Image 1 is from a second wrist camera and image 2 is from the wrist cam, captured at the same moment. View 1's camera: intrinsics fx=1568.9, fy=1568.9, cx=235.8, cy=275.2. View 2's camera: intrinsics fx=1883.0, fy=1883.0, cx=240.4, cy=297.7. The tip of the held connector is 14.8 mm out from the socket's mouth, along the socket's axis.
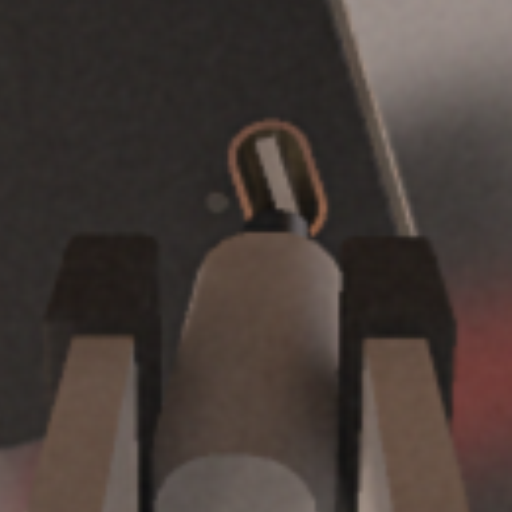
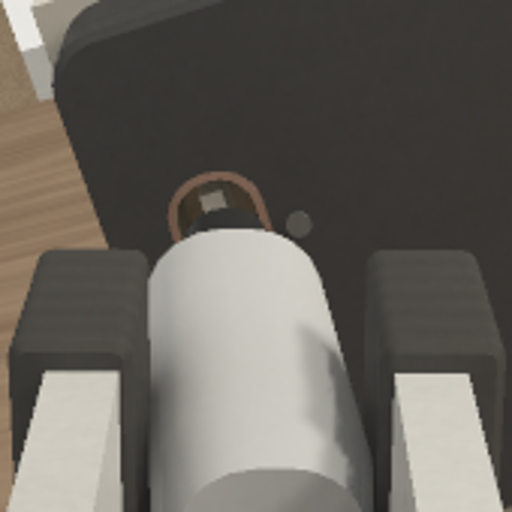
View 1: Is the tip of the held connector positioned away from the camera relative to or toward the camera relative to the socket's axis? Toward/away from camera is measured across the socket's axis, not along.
Away
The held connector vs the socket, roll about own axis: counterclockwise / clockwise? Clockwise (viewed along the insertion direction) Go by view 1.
Clockwise
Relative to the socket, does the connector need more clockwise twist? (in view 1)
No.
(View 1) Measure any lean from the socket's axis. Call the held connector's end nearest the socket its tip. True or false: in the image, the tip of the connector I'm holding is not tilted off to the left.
True
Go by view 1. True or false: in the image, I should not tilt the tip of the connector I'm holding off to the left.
False
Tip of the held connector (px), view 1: (276, 266)
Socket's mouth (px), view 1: (277, 183)
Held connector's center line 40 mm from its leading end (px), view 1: (240, 503)
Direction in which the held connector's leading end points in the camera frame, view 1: [0.08, -0.38, 0.92]
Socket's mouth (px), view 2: (226, 245)
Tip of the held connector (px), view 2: (227, 278)
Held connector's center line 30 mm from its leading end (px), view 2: (253, 453)
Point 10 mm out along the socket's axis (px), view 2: (227, 289)
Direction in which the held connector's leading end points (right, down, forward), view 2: [-0.06, -0.34, 0.94]
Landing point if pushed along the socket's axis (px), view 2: (226, 213)
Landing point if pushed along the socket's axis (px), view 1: (277, 210)
